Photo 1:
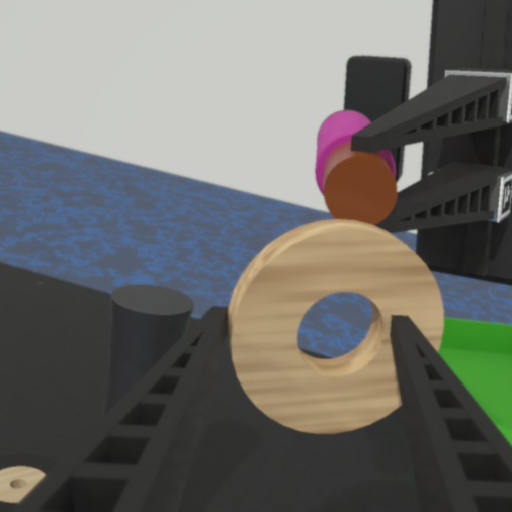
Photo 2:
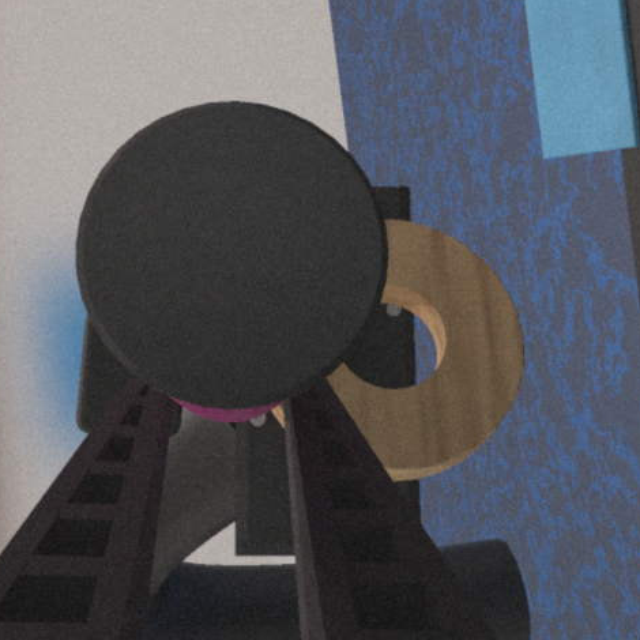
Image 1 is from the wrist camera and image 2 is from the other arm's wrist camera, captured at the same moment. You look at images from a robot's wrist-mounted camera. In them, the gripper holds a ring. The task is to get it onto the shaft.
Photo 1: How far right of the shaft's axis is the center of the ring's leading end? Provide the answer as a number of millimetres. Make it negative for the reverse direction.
-9.9
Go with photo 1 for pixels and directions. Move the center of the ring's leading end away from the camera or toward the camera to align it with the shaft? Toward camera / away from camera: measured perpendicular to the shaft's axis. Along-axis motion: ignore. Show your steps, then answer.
Leading end at (331,319), shaft at (360,191)
Gap along the axis ≈ 7.0 mm
Pushed straight on, it lands at (331,308)
Its miss has a component of 113.4 px away from the camera
Scale that way ≈ 4.03 px/mm
Offset = 113.4 / 4.03 = 28.1 mm
Final answer: Toward
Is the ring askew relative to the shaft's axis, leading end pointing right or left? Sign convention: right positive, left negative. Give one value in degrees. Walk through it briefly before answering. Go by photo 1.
Leading end at (331,319)
10 mm back along its center line: (343,337)
If it were straight, that would be at (331,336)
The difference has a component of 11.4 px right
At about 4.55 px/mm, that's 11.4 / 4.55 = 2.5 mm
Its back end leans asin(2.5 / 10) = 14° that way, so its leading end points left
Final answer: -14
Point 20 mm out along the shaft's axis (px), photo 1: (365,210)
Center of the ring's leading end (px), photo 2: (390,335)
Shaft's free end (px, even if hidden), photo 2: (229,360)
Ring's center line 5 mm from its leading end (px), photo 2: (386,345)
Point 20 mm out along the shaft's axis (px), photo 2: (229,369)
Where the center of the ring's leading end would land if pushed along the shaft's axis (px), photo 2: (396,331)
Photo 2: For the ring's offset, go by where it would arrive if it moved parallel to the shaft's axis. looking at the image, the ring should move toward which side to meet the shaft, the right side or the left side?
the left side
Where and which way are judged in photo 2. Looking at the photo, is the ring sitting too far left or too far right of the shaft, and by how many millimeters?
Too far right, 29.4 mm
